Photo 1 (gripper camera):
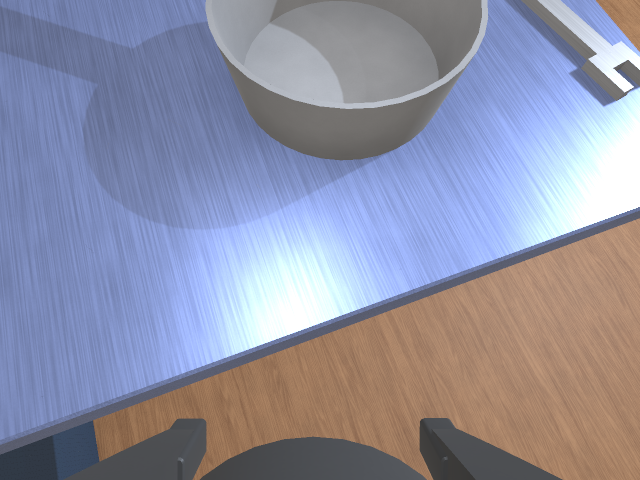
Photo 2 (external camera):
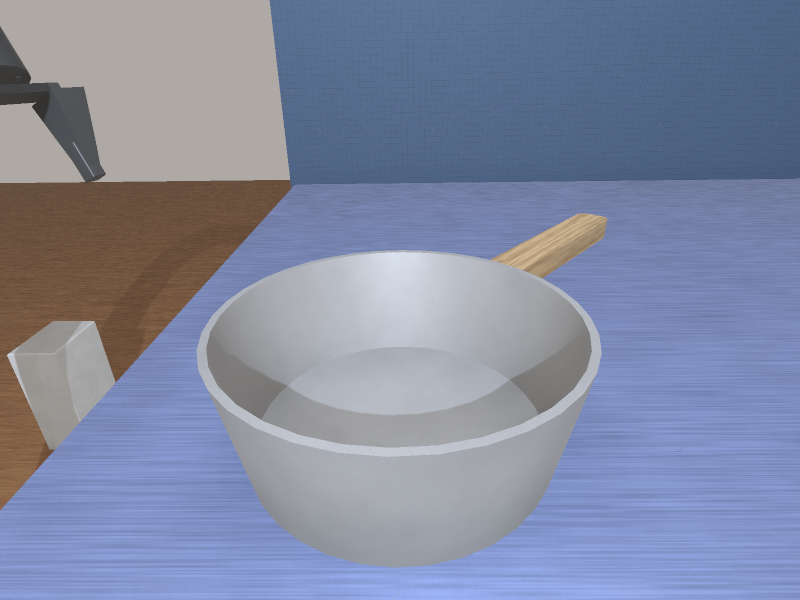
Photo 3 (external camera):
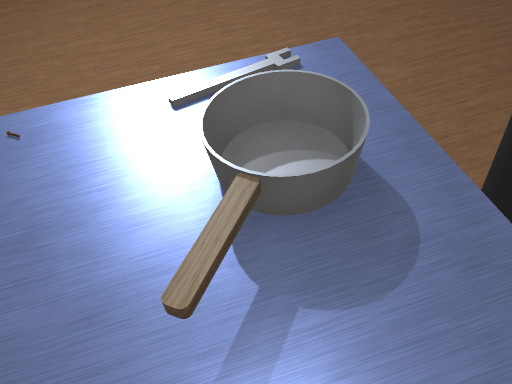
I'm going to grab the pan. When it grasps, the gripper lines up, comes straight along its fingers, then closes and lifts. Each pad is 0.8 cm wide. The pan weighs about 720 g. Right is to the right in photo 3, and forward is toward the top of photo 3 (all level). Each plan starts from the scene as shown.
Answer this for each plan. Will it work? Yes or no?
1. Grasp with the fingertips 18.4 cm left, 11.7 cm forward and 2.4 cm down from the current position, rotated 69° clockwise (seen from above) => No
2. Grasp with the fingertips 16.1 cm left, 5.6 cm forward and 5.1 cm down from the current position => No
